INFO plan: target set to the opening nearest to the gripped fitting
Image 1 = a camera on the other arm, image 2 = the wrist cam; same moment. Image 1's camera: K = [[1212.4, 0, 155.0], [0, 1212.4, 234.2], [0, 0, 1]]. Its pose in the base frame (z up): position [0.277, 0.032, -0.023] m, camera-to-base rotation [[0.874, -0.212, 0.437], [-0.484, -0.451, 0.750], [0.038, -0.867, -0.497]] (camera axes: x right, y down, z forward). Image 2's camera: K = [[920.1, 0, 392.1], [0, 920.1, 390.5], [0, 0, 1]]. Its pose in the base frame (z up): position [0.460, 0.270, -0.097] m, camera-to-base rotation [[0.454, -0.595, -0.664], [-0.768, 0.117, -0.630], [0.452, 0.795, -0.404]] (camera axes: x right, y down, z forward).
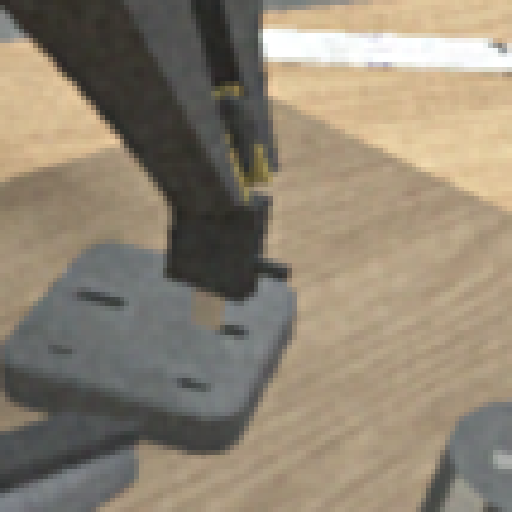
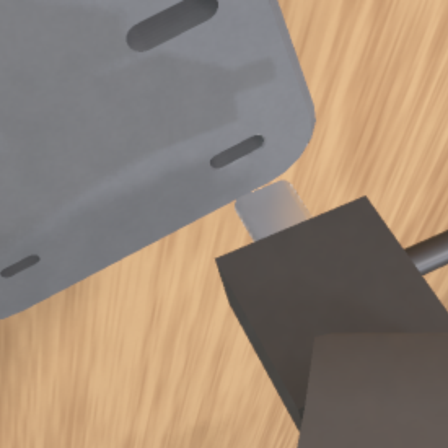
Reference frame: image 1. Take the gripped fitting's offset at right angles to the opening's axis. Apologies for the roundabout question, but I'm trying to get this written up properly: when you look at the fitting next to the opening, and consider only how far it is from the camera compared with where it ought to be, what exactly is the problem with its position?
It's too far from the camera
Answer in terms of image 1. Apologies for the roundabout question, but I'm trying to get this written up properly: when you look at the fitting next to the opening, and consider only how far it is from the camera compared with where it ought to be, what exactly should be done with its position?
Move it closer to the camera
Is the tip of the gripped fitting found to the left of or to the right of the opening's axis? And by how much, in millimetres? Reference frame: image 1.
1 mm right
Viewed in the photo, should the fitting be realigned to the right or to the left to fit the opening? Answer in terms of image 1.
Left
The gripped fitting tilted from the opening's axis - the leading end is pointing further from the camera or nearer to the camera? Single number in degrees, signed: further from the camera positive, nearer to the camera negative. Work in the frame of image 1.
-4
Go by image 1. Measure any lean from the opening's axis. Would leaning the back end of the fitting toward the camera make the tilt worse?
No
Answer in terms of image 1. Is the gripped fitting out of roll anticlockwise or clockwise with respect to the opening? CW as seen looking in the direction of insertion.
Clockwise
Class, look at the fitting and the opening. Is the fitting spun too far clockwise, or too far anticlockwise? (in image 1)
clockwise
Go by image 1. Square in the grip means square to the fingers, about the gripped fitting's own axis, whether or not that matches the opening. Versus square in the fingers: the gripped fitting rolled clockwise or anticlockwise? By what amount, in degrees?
0 deg
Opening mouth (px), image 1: (193, 384)
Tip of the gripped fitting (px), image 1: (205, 324)
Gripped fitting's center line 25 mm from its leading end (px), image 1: (219, 218)
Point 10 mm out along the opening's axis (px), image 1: (196, 345)
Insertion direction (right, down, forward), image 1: [-0.04, 0.87, 0.50]
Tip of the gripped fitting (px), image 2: (262, 195)
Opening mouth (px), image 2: (237, 153)
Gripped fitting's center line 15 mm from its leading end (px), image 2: (316, 282)
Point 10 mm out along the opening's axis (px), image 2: (268, 208)
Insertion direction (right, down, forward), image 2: [-0.45, -0.80, 0.40]
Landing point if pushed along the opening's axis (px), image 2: (223, 126)
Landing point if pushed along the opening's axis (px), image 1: (201, 370)
